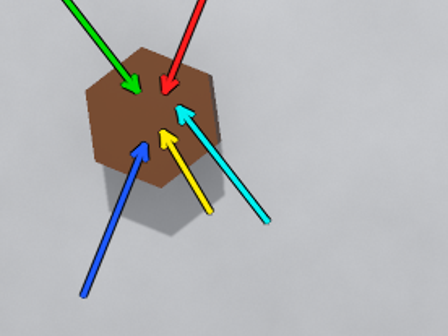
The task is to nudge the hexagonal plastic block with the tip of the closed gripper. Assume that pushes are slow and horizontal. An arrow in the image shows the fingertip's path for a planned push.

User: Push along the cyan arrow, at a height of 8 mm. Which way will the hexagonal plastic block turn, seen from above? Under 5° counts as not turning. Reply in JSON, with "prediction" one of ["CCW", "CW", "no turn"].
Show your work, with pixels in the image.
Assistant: The push goes from (267, 221) to (179, 108).
In the image, it goes mostly up.
The center of mass is at (155, 116).
The push's line passes right of the center of mass.
Pushing up, right of the center of mass, turns it counterclockwise.
Answer: {"prediction": "CCW"}
